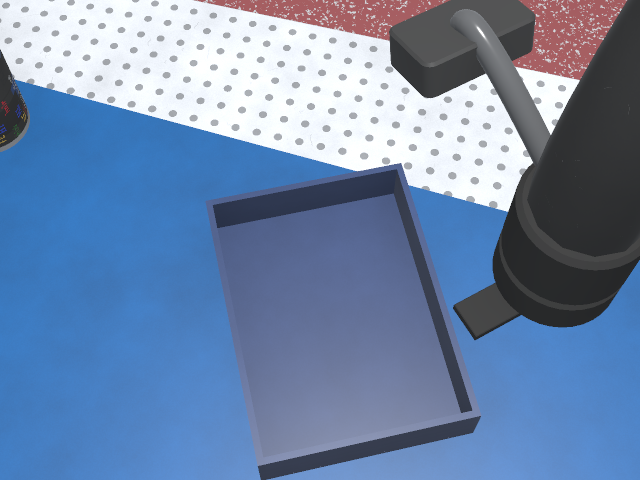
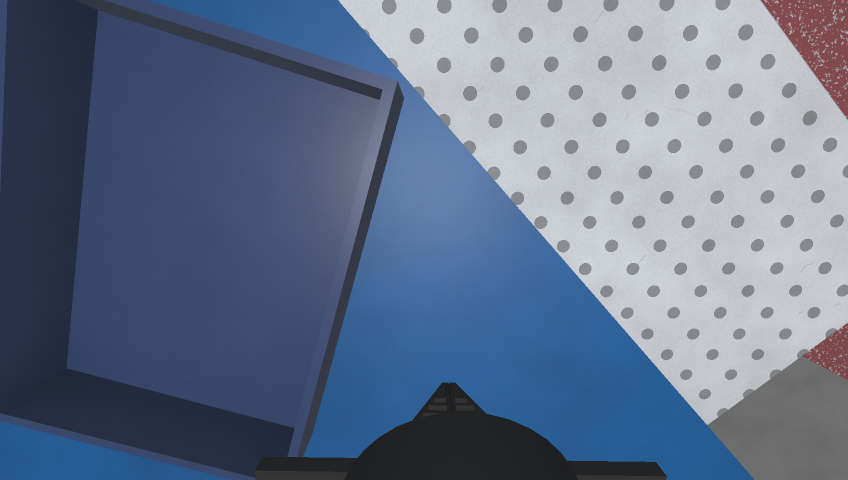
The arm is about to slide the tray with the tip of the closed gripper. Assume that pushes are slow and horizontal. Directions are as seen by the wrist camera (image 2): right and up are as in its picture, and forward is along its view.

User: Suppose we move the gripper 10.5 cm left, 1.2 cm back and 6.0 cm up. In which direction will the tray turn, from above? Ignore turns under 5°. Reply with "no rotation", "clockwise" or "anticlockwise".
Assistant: no rotation

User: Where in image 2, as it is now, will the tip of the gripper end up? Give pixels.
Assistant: (192, 257)

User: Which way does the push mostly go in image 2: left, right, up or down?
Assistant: left

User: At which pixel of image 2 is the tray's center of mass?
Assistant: (204, 251)
